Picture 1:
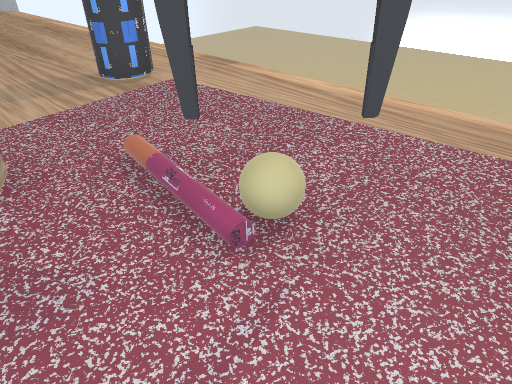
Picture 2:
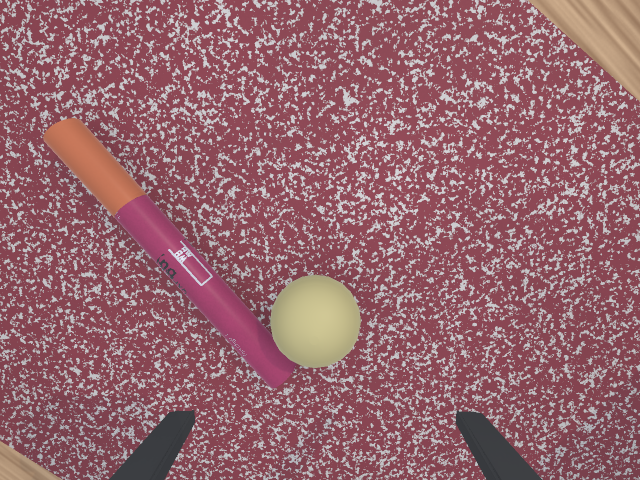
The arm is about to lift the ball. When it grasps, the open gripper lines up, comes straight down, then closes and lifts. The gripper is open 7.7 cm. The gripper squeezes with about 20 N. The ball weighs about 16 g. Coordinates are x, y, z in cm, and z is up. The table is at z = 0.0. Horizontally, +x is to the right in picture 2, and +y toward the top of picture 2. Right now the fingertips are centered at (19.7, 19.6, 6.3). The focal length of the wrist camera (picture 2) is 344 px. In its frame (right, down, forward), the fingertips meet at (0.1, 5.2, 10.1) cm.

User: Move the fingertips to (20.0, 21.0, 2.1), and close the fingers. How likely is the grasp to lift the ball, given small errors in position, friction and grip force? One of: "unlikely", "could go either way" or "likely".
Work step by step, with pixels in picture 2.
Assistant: Open fingertips: (237, 317) and (426, 317)
Their height above the table: 2.1 cm
Way in: clear.
The fingers overlap it by 1.6 cm from their tips.
Width at the pads: 3.6 cm
Once gripped, the pads press on it about 15° from head-on.
Weight: about 16 g
Center of mass: (315, 320), 0.2 cm horizontally from the middle of where it's gripped
The pads can hold that.
Answer: likely
